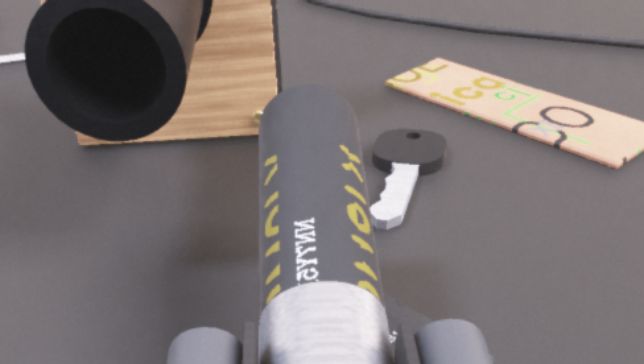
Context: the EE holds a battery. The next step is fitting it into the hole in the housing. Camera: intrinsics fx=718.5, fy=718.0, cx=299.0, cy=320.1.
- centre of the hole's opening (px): x=106, y=68
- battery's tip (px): x=307, y=127
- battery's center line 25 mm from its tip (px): x=314, y=216
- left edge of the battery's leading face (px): x=259, y=118
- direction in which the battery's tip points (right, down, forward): [-0.04, -0.76, 0.65]
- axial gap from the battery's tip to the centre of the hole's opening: 3.2 mm
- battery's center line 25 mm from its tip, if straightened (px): x=314, y=196
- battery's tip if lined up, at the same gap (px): x=103, y=75

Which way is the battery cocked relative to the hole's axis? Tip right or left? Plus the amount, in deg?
2° left

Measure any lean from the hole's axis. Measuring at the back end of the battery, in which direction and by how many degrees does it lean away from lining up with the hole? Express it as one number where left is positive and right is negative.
-2°

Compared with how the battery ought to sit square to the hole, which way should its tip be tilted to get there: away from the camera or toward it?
Away from the camera

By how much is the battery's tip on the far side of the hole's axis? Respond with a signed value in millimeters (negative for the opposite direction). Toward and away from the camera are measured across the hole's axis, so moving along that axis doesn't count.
2.0

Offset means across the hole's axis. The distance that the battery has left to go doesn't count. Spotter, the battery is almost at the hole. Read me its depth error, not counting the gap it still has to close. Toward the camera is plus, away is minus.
-2.0 mm
